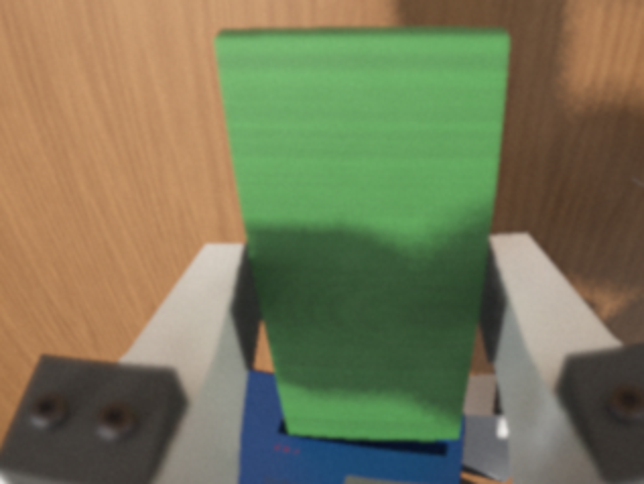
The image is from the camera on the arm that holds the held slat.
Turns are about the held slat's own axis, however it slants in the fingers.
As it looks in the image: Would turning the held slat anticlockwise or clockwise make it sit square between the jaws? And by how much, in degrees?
Anticlockwise, 5 degrees

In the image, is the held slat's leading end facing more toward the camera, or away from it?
Away
